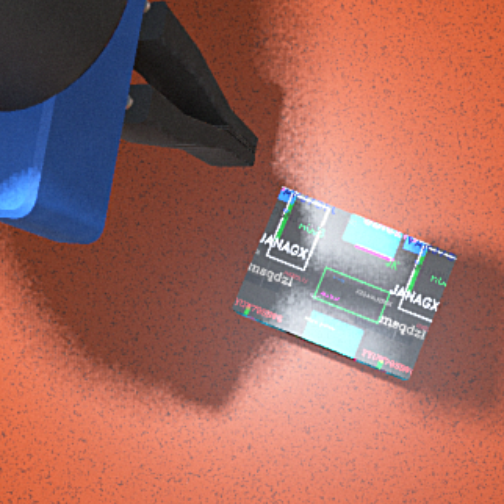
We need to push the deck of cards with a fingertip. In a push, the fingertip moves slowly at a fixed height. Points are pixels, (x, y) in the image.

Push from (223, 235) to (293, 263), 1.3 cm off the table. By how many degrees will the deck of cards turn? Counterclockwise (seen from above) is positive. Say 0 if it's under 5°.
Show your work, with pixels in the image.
In the image, it goes mostly right.
The center of mass is at (344, 285).
The push's line passes through the center of mass.
Pushing right, through the center of mass, slides it with almost no turn.
Answer: 0
